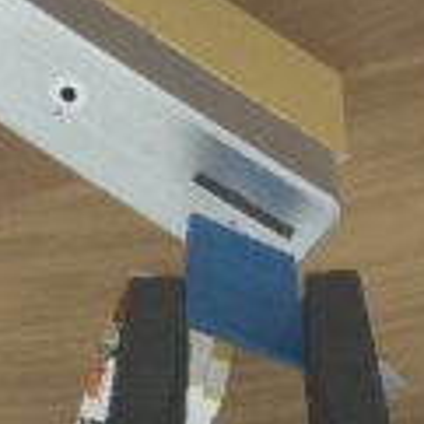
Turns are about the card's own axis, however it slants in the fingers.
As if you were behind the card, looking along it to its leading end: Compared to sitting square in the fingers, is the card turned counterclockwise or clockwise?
clockwise
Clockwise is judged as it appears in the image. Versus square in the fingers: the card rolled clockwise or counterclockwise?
clockwise
